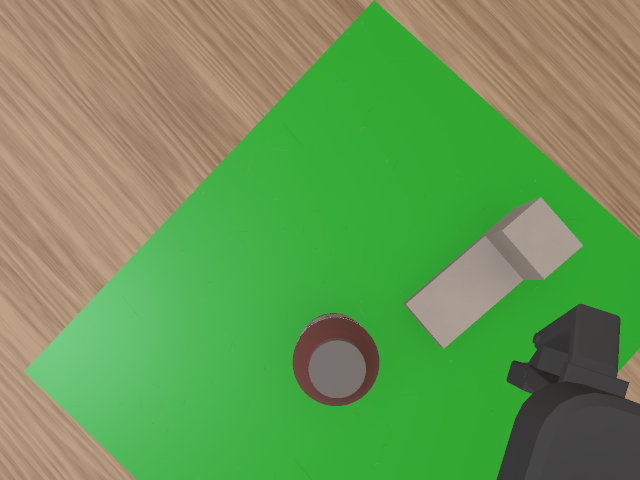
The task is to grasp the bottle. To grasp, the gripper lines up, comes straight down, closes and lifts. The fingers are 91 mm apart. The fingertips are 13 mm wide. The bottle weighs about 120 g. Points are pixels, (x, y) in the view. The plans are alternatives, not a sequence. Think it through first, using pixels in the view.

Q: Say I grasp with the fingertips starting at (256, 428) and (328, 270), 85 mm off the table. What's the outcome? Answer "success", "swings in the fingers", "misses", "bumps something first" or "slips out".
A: Way in: clear.
The fingers overlap it by 6 mm from their tips.
They meet a corner or a slope.
That's too steep for friction to hold.
Answer: slips out

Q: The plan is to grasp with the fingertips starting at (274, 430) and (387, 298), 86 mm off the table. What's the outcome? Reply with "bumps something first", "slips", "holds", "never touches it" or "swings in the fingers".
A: Way in: clear.
The fingers overlap it by 30 mm from their tips.
Width at the pads: 39 mm
Once gripped, the pads press on it about 30° from head-on.
Weight: about 120 g
Center of mass: (335, 356), 2 mm horizontally from the middle of where it's gripped
The pads can hold that.
Answer: holds

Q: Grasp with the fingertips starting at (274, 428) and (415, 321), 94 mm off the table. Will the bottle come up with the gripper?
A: Way in: clear.
The fingers overlap it by 22 mm from their tips.
Width at the pads: 30 mm
Once gripped, the pads press on it about 30° from head-on.
Weight: about 120 g
Center of mass: (335, 356), 7 mm horizontally from the middle of where it's gripped
The pads can hold that.
Answer: Yes.

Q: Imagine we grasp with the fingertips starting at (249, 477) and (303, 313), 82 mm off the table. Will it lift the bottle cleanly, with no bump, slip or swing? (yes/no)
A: Way in: clear.
The fingers overlap it by 7 mm from their tips.
They only catch its edge, so the first finger pushes it aside.
Answer: no

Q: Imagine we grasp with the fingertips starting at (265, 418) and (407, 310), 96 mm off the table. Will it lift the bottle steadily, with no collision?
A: Way in: clear.
The fingers overlap it by 20 mm from their tips.
Width at the pads: 27 mm
Once gripped, the pads press on it head-on.
Weight: about 120 g
Center of mass: (335, 356), 0 mm horizontally from the middle of where it's gripped
The pads can hold that.
Answer: Yes
